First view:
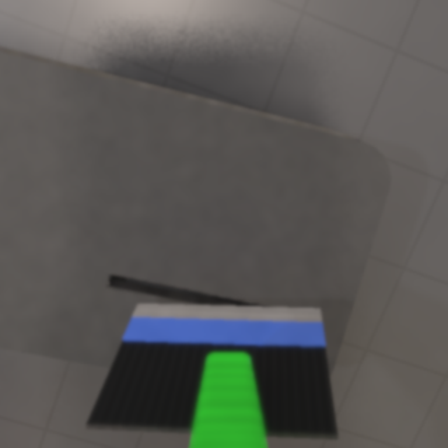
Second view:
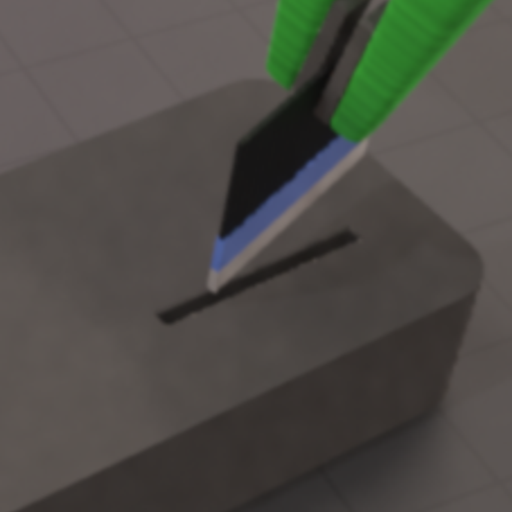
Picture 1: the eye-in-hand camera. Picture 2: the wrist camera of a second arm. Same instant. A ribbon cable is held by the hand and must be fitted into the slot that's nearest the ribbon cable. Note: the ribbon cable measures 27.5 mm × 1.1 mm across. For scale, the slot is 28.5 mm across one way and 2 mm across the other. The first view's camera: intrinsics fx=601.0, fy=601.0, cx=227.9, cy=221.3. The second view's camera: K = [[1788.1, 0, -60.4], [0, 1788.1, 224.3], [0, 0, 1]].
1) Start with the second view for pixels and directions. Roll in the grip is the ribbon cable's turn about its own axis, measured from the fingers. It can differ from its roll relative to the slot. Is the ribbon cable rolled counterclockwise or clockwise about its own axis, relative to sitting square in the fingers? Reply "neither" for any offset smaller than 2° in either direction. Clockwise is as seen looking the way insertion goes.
neither
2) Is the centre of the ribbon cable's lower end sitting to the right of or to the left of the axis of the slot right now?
right
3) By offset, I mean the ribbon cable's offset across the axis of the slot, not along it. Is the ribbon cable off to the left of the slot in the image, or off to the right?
It's off to the right.
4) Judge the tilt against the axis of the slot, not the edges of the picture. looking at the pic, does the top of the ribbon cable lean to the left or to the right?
right
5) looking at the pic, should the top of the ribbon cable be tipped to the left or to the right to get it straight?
left
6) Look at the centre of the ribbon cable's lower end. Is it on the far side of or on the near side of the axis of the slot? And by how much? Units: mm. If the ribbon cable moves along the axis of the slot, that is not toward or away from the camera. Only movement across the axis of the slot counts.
4.0 mm to the far side
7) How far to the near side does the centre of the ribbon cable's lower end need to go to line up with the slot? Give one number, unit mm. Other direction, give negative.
4.0
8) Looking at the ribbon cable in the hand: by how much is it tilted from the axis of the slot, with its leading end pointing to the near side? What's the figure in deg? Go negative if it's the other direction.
-11
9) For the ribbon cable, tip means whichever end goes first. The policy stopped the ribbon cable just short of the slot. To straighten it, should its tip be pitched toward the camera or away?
Its tip should be pitched toward the camera.
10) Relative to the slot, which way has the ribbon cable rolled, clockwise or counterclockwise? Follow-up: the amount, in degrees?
14° counterclockwise
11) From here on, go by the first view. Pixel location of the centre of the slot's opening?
(197, 299)
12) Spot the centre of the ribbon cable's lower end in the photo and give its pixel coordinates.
(228, 309)
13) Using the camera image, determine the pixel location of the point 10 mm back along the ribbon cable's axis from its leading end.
(222, 345)
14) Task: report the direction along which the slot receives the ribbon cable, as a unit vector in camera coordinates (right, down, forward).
[-0.08, -0.25, 0.97]
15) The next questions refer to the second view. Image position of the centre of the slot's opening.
(260, 274)
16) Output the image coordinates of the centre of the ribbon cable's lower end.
(287, 219)
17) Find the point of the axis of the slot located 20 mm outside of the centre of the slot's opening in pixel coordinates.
(284, 147)
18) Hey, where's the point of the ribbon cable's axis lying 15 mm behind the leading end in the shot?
(306, 140)
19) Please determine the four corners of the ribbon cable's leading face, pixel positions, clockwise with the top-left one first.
(207, 286), (355, 151), (362, 155), (214, 291)
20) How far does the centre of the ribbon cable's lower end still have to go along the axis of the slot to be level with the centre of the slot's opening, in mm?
5.7 mm
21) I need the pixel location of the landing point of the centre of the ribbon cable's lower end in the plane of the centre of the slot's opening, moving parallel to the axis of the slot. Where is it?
(280, 254)
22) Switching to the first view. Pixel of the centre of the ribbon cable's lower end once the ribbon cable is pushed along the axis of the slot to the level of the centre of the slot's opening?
(225, 295)
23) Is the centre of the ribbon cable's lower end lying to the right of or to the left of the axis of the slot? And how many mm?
4.4 mm right
